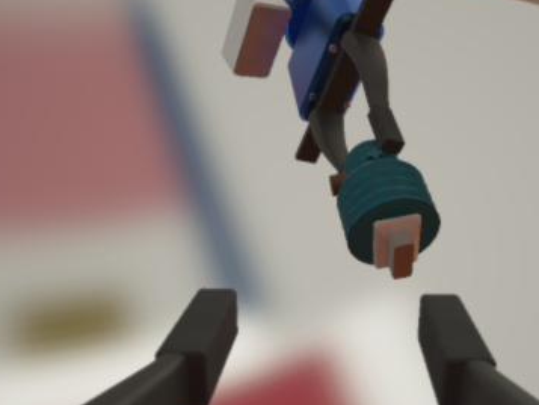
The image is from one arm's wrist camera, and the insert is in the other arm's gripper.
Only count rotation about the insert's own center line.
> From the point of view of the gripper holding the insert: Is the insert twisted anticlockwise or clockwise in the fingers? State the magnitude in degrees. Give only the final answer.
27° clockwise

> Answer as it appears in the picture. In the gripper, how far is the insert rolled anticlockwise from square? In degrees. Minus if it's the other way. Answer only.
+27
